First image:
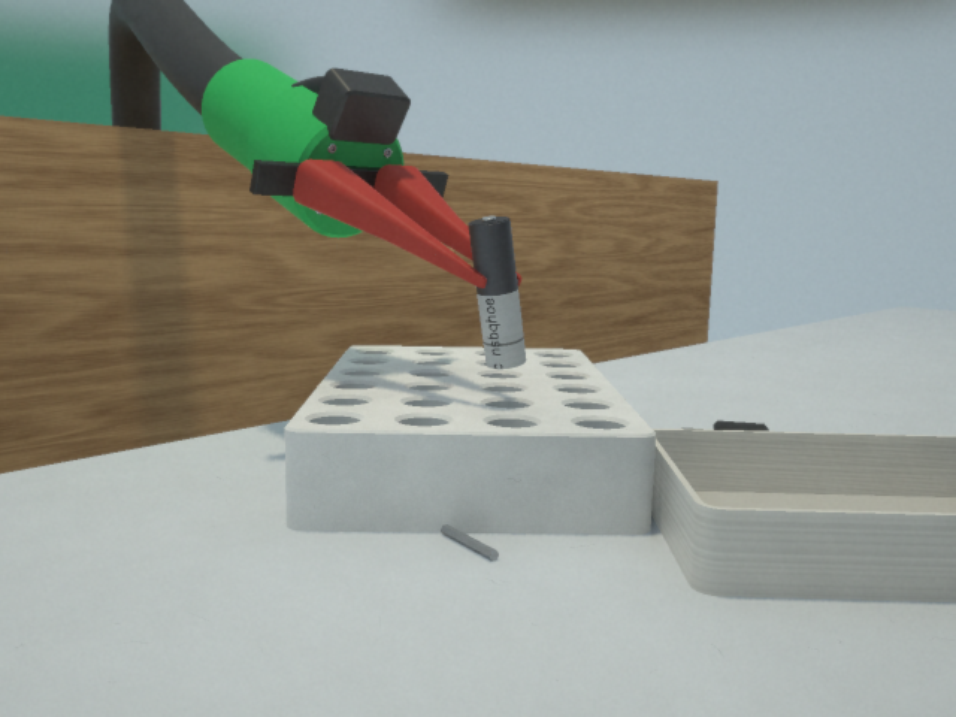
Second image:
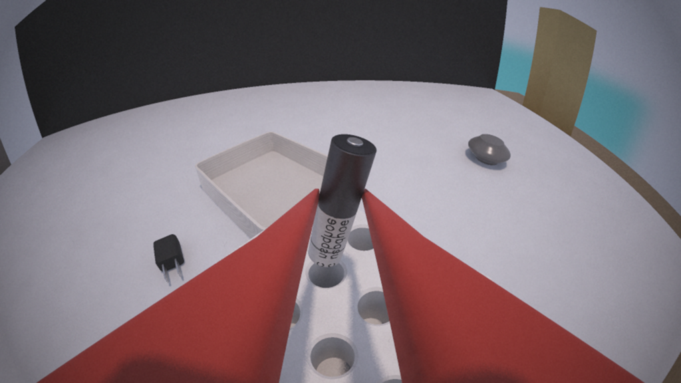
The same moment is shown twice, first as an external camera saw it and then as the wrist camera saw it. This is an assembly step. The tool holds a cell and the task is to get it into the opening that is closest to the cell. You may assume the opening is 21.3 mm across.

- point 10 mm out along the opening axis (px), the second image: x=325, y=260
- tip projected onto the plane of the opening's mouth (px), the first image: x=505, y=401
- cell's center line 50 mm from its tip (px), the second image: x=345, y=175

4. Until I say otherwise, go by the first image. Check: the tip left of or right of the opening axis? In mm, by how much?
left, 1 mm

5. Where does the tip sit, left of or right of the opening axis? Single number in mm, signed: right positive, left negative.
-1

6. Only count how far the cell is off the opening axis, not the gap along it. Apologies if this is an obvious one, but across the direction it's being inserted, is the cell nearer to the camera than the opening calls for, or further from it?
further

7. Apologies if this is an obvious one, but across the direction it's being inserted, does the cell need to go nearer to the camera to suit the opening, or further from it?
nearer
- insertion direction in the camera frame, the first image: [-0.02, 0.99, 0.17]
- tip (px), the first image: x=506, y=363

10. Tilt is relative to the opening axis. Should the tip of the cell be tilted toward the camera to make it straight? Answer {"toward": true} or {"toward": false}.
{"toward": true}
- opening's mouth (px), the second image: x=326, y=271
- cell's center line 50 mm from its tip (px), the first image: x=493, y=254
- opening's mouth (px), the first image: x=507, y=402
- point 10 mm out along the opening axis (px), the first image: x=507, y=380
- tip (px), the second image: x=324, y=253
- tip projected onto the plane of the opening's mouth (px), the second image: x=326, y=273

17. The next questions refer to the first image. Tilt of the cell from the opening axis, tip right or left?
right
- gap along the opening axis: 18 mm
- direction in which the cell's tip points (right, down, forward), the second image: [-0.21, 0.80, 0.57]

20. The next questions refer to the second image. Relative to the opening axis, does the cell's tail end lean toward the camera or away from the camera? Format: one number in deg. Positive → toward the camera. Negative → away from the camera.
0.0

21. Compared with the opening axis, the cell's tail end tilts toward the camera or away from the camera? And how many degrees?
0.0°
